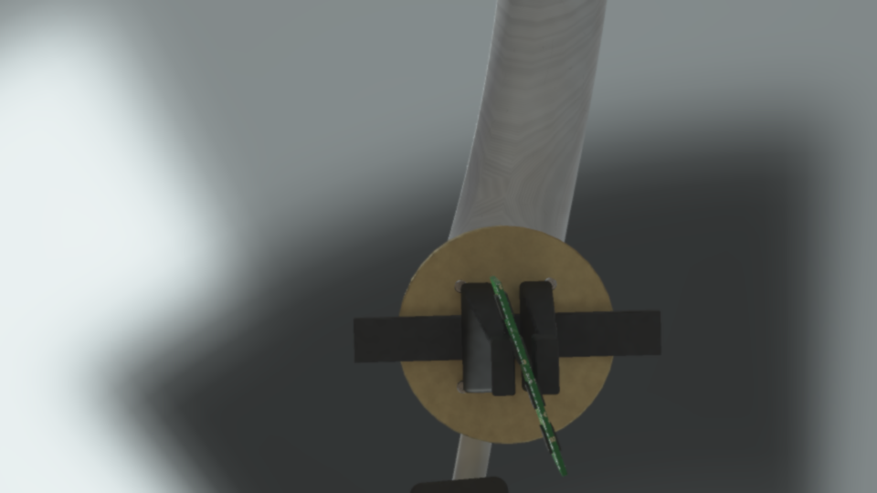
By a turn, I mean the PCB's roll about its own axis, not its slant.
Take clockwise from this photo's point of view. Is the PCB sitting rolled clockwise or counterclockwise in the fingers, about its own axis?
counterclockwise

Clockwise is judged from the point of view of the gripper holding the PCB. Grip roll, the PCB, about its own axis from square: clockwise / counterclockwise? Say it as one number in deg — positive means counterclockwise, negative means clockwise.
-18
